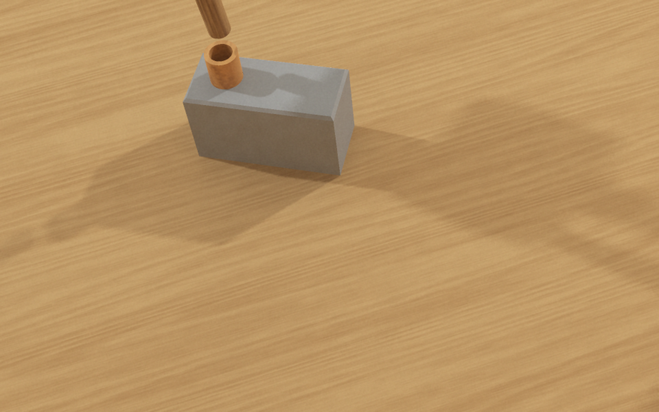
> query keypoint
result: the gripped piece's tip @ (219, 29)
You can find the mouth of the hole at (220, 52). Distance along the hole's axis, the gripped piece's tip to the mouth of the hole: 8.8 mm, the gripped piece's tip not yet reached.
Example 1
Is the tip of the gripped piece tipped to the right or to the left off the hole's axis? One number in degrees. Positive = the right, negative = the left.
+4.9

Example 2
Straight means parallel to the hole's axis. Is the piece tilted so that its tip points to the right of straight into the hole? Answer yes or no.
yes

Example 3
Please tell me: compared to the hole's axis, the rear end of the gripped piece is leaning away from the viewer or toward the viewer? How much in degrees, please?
5.1° toward

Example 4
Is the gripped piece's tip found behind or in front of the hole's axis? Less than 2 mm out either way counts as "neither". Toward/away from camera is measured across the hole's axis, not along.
behind

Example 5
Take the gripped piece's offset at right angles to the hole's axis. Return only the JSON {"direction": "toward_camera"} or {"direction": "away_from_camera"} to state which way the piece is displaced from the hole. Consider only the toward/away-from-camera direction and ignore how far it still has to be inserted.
{"direction": "away_from_camera"}

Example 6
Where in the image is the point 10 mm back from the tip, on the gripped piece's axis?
(213, 12)

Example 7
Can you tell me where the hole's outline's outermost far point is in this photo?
(218, 44)

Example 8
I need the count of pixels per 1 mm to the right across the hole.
2.6

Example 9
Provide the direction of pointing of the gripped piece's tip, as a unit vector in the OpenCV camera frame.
[0.14, 0.48, 0.86]

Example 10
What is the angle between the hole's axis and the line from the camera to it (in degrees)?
44.9

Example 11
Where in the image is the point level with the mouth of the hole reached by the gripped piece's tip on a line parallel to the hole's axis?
(223, 45)

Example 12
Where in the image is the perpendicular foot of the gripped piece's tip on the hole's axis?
(216, 36)

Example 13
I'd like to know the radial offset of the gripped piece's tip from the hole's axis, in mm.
3.8
